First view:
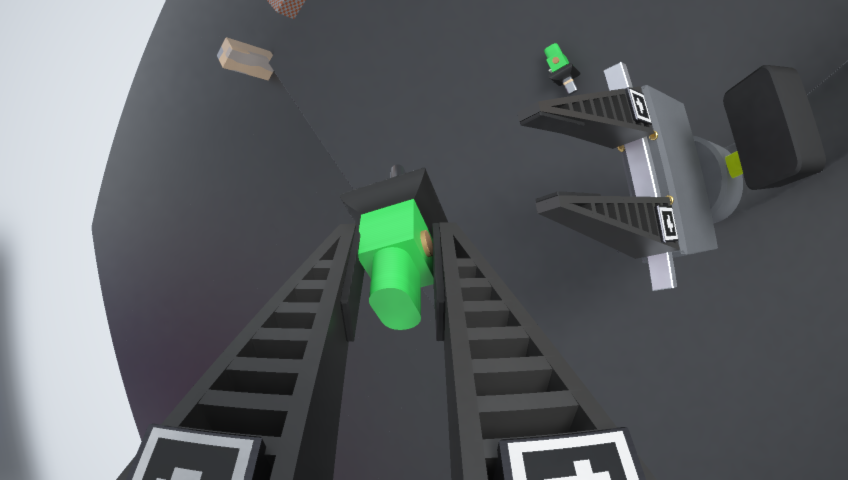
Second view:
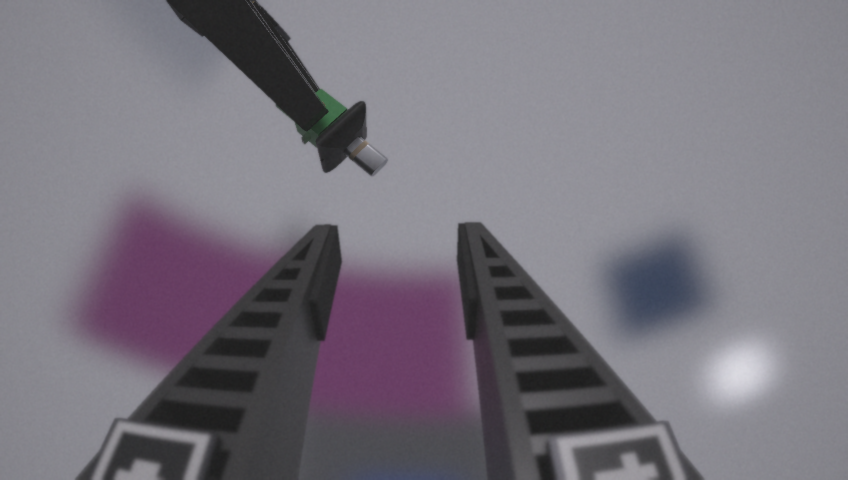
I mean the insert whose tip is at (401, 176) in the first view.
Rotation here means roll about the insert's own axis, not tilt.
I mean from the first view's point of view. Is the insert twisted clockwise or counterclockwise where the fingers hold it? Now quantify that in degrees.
20° counterclockwise
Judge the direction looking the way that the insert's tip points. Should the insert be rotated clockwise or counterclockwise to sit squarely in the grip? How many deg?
20° clockwise
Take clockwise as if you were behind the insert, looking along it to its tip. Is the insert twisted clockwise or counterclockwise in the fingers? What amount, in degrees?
20° counterclockwise
